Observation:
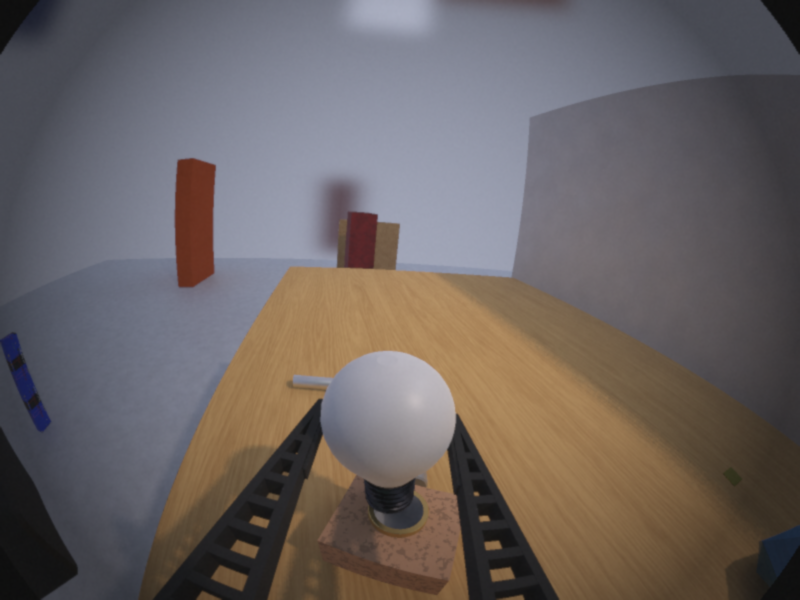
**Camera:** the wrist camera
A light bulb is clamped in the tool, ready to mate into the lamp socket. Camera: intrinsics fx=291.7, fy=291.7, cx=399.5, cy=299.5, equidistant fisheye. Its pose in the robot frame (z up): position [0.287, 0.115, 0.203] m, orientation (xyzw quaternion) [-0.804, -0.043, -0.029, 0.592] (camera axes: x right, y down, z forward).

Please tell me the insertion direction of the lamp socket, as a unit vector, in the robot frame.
[0.00, 0.00, -1.00]
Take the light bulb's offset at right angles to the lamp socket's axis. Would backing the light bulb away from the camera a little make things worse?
Yes
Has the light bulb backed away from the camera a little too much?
Yes
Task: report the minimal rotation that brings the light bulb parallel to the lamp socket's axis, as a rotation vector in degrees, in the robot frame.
[0, 5, 0]
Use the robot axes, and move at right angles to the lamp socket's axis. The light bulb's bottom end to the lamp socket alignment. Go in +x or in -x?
+x
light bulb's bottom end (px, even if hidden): (389, 495)
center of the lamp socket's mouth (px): (398, 508)
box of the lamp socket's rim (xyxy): [373, 489, 423, 529]
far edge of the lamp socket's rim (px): (401, 490)
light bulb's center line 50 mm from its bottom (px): (388, 431)
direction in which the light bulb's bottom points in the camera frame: [-0.01, 0.95, 0.30]
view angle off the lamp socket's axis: 32°
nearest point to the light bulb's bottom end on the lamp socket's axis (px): (399, 505)
